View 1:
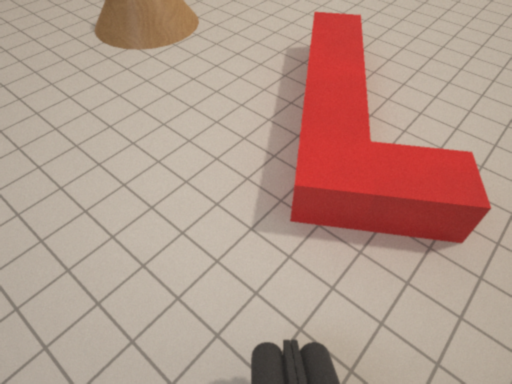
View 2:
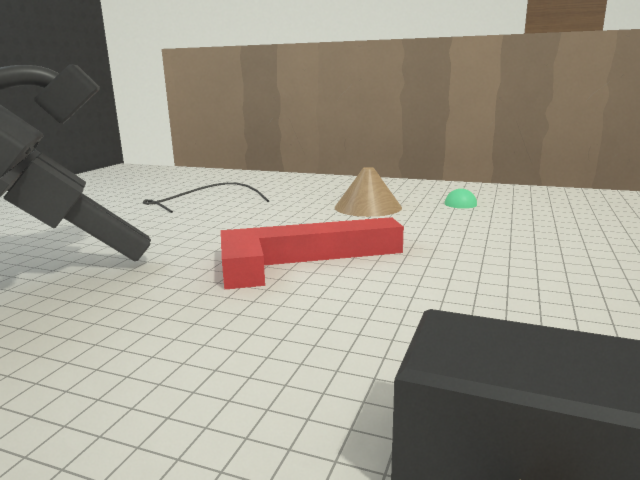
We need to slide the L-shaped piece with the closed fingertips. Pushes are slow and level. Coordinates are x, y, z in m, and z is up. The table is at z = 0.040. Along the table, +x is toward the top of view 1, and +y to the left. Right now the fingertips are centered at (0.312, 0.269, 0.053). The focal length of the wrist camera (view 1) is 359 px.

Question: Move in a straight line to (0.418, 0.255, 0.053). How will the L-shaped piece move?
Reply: It slides, and turns clockwise by about 10° (seen from above).

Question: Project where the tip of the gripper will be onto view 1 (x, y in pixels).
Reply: (305, 129)

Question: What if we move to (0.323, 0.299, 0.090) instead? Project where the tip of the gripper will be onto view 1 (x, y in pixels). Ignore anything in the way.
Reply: (168, 276)

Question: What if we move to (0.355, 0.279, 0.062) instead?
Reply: (253, 230)
